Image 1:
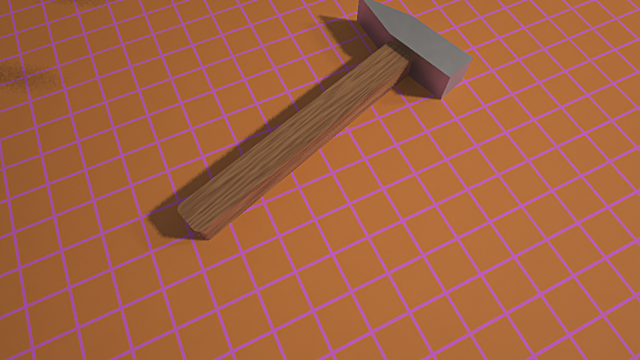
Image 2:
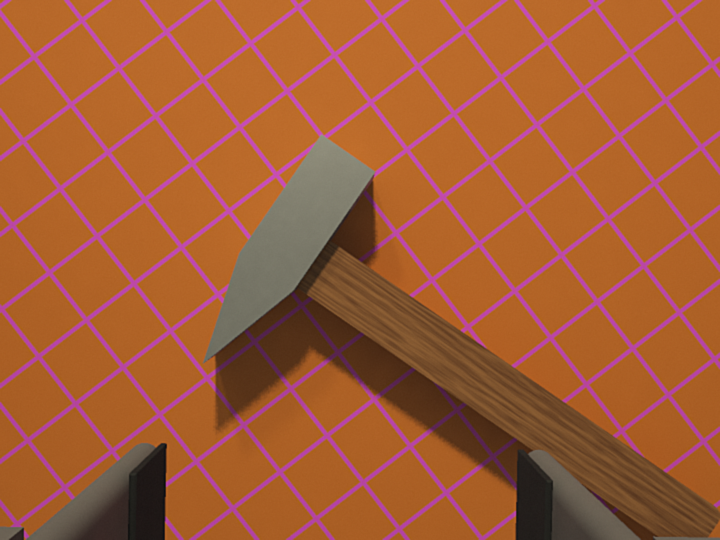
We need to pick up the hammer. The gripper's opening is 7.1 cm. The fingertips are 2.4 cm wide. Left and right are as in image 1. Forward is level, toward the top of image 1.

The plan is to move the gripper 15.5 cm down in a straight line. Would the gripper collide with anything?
Yes.
